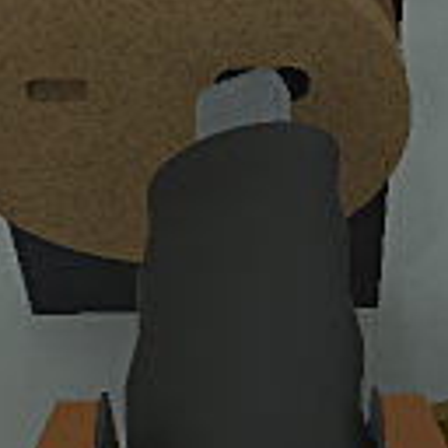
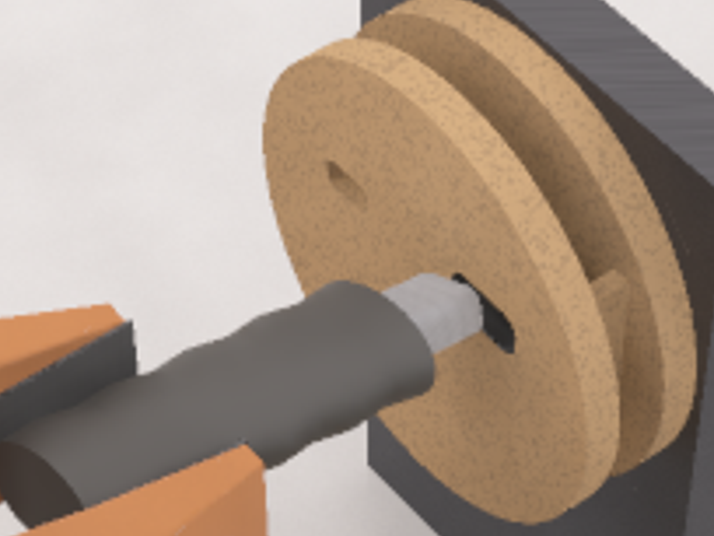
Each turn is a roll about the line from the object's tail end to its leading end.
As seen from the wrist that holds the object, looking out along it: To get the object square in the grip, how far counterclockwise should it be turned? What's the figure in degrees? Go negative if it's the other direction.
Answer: -25

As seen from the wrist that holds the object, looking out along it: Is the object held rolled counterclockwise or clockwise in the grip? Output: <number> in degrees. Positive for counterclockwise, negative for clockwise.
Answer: +25

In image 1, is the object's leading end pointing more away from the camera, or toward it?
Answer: Away

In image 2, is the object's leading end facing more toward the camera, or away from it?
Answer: Away
